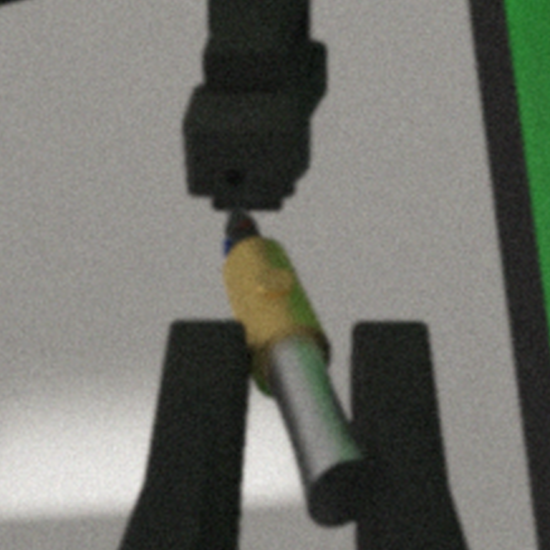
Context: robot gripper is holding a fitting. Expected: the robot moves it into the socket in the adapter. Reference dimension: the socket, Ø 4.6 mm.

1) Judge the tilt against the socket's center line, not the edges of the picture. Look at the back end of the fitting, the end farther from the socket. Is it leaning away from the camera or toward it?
Toward it
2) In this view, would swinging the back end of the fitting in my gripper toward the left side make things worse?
No
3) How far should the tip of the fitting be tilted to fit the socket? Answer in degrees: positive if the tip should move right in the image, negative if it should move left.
+15.6°
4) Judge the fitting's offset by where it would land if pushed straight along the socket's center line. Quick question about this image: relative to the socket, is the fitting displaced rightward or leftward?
It's displaced rightward.
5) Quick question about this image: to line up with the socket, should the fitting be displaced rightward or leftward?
It should be displaced leftward.
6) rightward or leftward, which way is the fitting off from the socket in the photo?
rightward
